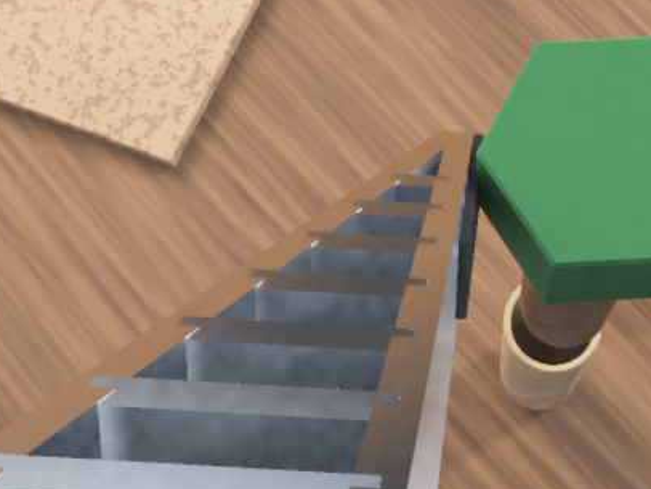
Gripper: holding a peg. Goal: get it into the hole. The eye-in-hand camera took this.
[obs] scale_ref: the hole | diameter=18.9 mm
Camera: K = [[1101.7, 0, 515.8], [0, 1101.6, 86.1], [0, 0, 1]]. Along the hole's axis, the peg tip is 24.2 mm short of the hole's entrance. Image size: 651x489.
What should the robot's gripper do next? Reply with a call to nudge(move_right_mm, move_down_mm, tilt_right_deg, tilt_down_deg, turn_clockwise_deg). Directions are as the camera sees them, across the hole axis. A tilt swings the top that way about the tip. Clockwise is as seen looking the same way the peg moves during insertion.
nudge(-1.0, -0.6, 0, 0, 0)
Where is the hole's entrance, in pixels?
(552, 321)
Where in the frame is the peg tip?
(564, 302)
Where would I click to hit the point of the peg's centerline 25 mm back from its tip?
(573, 274)
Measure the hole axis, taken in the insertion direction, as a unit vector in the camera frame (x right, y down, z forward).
[-0.02, 0.38, 0.92]
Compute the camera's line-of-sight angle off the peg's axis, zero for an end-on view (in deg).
12
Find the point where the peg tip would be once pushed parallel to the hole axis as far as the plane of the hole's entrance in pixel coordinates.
(557, 324)
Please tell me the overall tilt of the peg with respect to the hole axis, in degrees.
0
